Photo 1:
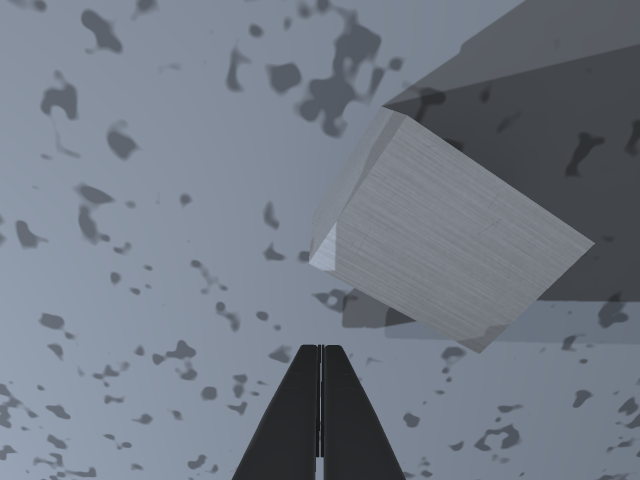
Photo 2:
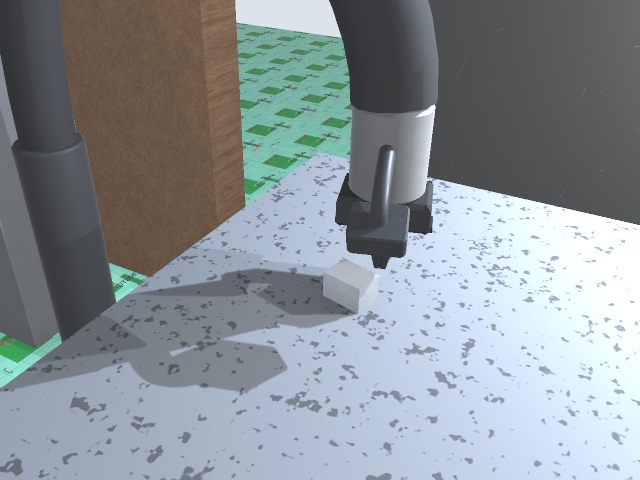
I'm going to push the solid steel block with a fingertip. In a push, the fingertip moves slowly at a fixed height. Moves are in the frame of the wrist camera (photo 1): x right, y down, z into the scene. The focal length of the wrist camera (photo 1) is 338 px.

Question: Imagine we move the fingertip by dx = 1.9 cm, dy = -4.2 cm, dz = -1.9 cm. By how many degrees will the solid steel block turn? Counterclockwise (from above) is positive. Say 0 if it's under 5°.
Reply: -32

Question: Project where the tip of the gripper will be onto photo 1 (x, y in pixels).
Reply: [415, 189]

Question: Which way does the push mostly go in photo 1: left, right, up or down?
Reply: up

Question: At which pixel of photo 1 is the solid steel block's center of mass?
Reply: [428, 225]

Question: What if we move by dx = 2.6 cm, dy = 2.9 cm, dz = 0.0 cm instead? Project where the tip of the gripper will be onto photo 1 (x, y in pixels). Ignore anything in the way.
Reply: [420, 468]

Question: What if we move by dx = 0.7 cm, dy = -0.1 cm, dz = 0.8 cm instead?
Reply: [345, 346]

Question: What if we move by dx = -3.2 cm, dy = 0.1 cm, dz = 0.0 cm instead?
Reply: [201, 364]

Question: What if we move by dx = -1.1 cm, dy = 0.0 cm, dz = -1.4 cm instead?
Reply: [269, 381]
